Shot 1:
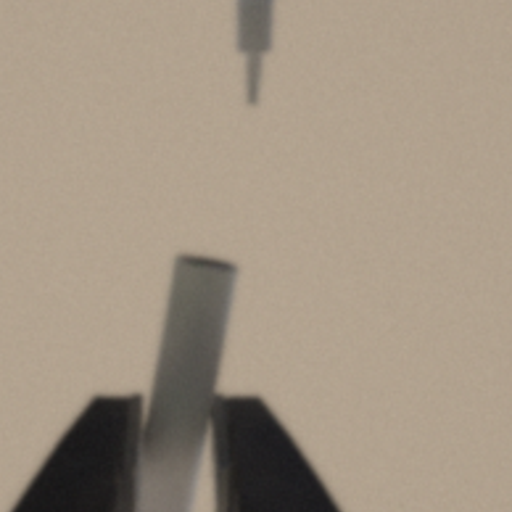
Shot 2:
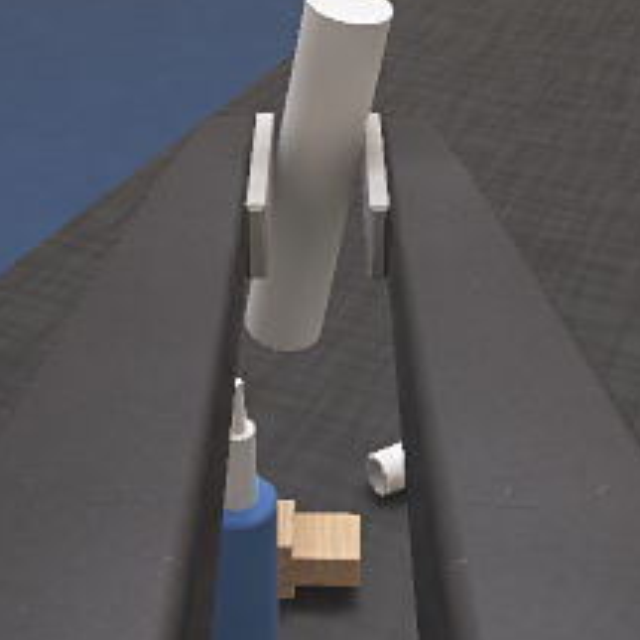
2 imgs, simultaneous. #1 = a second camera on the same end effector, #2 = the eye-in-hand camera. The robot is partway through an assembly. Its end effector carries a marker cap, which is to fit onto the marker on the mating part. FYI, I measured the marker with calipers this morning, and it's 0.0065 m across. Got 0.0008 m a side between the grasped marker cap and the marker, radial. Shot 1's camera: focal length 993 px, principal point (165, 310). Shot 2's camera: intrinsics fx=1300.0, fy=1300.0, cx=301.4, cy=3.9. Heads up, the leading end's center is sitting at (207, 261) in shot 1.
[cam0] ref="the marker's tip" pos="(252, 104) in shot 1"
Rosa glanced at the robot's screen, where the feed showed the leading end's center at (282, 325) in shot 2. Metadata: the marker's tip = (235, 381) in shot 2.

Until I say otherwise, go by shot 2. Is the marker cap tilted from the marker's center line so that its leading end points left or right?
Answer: Left

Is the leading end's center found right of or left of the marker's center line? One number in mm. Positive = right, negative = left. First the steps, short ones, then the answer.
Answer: Leading end at (282, 325), marker at (235, 381)
Gap along the axis ≈ 22.8 mm
Pushed straight on, it lands at (283, 463)
Its miss has a component of 46.2 px right
Scale that way ≈ 6.63 px/mm
Offset = 46.2 / 6.63 = 7.0 mm
Answer: 7.0

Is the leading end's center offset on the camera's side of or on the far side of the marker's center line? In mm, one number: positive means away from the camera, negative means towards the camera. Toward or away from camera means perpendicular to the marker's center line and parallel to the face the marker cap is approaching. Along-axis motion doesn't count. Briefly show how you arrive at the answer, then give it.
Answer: Shot 2: leading end at (282, 325), marker at (235, 381)
Shot 1: leading end at (207, 261), marker at (252, 104)
Let g be the gap along the axis, d the offset away from shot 2's camera, and s the offset to the right in shot 2
s ≈ 7.0 mm
In shot 2 it looks 7.2 mm out along the axis: 0.82 g + 0.57 d - 0.01 s = 7.2
In shot 1 it looks 25.1 mm out along the axis: 0.99 g - 0.12 d = 25.1
Solving: g = 22.9 mm, d = -20.2 mm
Answer: -20.2

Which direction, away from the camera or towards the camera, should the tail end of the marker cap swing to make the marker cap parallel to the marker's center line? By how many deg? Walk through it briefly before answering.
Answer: If it were straight, the marker cap would be seen about 57° from end-on
It's seen about 50° from end-on
Its tail end leans 57 - 50 = 7° towards the camera, so its leading end points away from the camera
Answer: Away, 7°
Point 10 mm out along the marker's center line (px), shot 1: (250, 161)
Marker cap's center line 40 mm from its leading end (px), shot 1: (165, 490)
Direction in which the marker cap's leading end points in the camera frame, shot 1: [0.17, -0.97, -0.19]
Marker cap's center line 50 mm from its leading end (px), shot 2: (349, 5)
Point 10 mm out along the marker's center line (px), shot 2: (234, 326)
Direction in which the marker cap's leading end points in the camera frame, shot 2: [-0.17, 0.88, 0.44]
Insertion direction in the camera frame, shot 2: [0.00, 0.95, 0.32]
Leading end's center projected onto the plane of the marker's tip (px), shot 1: (209, 120)

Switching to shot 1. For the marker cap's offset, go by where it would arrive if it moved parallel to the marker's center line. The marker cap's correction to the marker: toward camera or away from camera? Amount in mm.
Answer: Away from camera, 20.2 mm.

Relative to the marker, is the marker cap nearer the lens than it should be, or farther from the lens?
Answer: Nearer

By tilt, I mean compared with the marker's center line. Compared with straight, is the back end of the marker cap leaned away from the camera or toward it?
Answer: Toward the camera

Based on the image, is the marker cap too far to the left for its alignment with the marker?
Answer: Yes

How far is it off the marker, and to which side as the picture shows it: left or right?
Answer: 7.0 mm to the left
